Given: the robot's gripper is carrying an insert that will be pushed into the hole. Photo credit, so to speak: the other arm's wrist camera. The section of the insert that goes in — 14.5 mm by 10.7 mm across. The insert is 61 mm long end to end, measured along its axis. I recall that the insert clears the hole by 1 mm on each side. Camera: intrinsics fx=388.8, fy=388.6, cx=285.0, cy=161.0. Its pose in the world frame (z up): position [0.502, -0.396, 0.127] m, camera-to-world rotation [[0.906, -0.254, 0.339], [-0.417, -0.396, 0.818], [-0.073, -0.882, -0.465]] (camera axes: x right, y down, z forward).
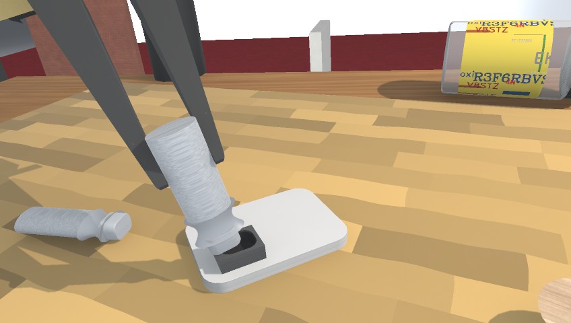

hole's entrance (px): [236, 241]
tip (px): [224, 243]
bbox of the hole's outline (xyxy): [217, 231, 255, 253]
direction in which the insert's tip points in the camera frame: [0.25, 0.81, 0.53]
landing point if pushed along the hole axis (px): [225, 246]
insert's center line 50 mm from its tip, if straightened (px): [206, 142]

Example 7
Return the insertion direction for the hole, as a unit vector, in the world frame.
[0.00, 0.00, -1.00]

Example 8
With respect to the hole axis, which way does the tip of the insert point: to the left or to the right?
right

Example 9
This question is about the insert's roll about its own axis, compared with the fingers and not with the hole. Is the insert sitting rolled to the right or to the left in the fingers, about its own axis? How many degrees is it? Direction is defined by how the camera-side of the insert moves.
left, 0.5°

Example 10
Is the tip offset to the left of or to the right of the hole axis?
left

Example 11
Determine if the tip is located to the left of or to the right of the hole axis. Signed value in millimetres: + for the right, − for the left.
-5.2

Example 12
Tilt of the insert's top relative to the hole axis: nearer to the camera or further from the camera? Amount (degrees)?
nearer, 3.0°

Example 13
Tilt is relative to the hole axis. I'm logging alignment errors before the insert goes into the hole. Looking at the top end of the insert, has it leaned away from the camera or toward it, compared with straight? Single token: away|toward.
toward

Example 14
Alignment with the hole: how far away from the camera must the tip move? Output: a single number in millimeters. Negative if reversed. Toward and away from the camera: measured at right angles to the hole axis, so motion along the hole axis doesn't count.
1.3

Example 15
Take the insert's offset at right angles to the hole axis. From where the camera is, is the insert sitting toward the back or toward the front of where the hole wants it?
front

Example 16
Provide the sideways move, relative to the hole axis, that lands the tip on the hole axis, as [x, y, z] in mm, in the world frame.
[5.3, 0.3, 0.0]

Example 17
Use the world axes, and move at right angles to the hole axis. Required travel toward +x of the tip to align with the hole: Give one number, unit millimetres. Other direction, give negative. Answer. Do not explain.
5.3

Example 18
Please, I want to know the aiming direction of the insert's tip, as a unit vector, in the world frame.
[0.20, 0.01, -0.98]
